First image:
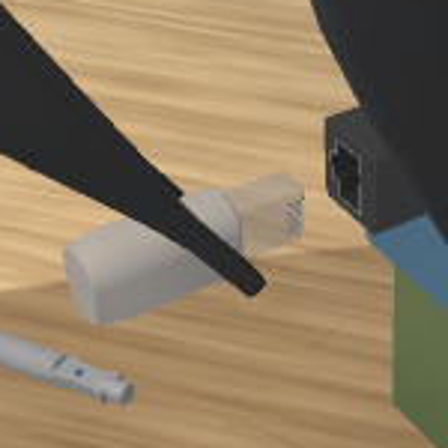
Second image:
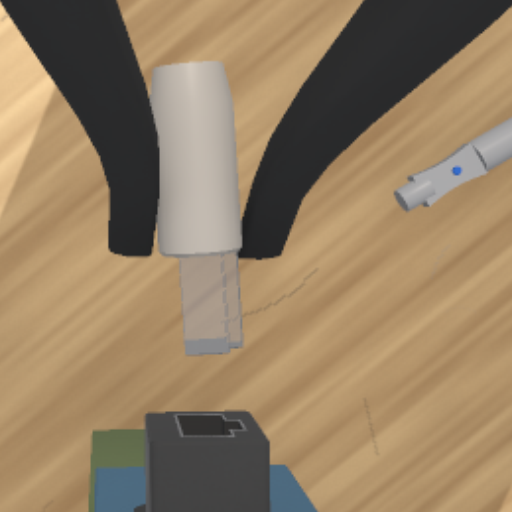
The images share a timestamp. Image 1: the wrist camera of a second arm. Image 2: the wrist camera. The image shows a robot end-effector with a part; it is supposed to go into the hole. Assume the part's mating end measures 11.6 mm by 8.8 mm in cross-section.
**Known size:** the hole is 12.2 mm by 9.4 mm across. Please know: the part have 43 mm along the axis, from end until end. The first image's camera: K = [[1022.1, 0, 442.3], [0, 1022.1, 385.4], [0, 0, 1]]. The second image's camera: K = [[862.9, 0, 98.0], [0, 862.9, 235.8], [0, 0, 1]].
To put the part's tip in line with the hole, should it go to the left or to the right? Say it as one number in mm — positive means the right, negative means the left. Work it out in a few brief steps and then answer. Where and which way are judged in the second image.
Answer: Tip at [206, 346], hole at [203, 425]
Gap along the axis ≈ 11.9 mm
Pushed straight in, it lands at [207, 422]
Its miss has a component of 4.5 px to the right
Scale that way ≈ 6.52 px/mm
Offset = 4.5 / 6.52 = 0.7 mm
Answer: -0.7

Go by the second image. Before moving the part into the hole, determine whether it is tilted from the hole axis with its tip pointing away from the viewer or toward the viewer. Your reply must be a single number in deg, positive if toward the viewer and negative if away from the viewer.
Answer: -3

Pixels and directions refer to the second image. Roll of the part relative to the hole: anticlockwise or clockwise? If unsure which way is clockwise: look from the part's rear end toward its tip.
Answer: clockwise

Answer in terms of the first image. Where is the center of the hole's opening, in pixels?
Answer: [348, 177]

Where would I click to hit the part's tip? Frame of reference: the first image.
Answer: [293, 204]

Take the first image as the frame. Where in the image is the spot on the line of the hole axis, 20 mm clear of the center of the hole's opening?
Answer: [257, 212]

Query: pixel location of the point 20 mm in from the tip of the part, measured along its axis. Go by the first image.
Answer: [200, 240]

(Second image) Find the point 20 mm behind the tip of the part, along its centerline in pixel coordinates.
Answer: [197, 218]

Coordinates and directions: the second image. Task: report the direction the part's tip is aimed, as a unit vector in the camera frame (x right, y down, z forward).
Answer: [0.08, 0.99, 0.09]

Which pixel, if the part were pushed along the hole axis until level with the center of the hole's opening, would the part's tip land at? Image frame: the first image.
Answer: [346, 183]

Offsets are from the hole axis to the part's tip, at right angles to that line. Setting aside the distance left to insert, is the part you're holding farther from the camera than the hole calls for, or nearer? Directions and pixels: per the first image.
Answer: Farther
